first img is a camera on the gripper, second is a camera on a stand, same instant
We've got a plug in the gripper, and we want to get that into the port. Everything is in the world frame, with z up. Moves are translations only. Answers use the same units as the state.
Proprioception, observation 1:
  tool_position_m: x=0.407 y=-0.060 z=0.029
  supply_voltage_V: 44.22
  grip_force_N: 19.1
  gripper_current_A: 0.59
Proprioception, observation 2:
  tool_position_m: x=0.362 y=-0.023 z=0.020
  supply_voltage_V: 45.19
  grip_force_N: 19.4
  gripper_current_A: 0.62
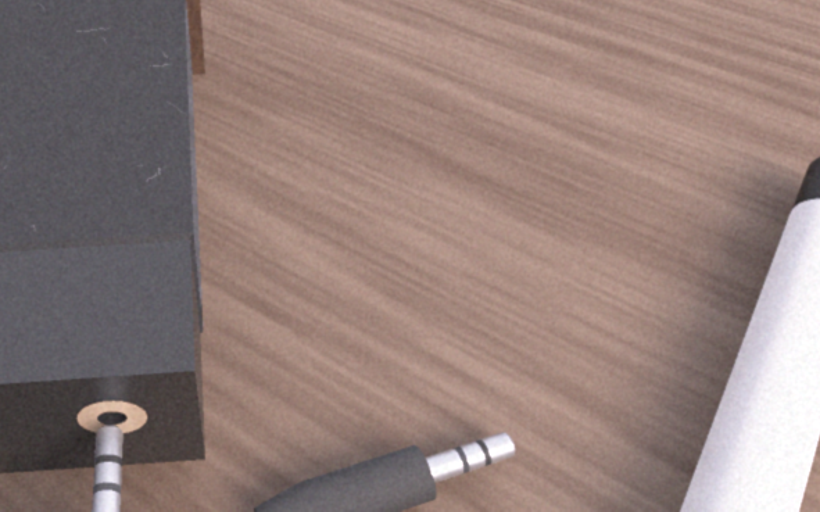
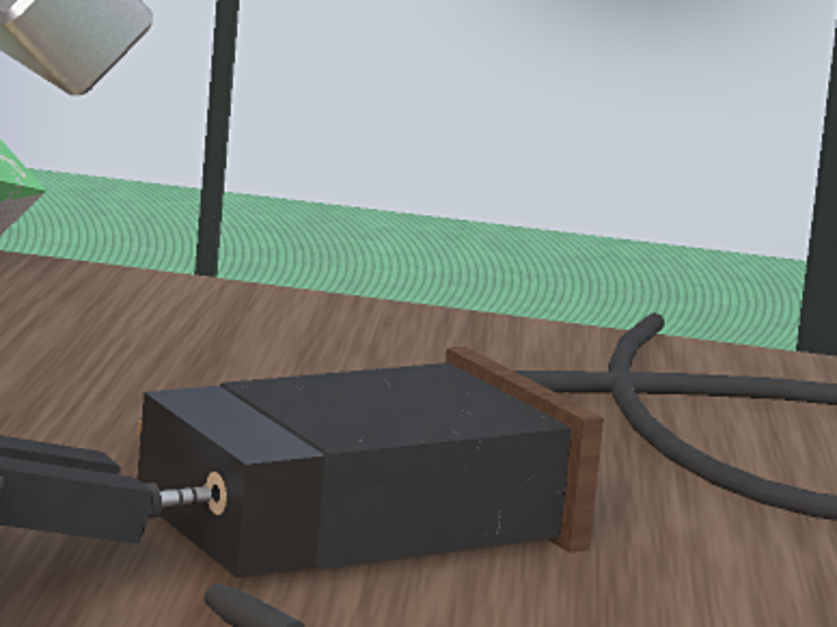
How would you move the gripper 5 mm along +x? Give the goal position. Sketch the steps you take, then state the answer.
Now at x=0.362 y=-0.023 z=0.020
Move by x=0.005 y=0.000 z=0.000
x: 0.362 + 0.005 = 0.367
y: -0.023 + 0.000 = -0.023
z: 0.020 + 0.000 = 0.020
=> x=0.367 y=-0.023 z=0.020
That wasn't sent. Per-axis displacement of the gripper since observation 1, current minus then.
x=-0.045 y=0.037 z=-0.009
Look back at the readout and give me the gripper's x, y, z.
x=0.362 y=-0.023 z=0.020
